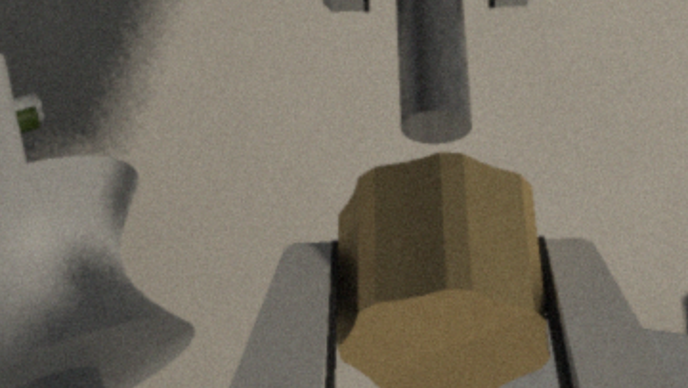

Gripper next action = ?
Swing the held workpiece's tail end 9 degrees away from the camera, pivoting on its leading end. Move the held workpiece 2.1 mm toward the camera. Then slide it straight on.
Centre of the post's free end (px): (436, 127)
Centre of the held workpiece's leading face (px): (438, 210)
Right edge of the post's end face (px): (472, 125)
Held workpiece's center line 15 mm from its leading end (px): (444, 328)
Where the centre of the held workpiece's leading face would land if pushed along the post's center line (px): (434, 135)
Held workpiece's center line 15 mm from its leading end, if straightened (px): (445, 338)
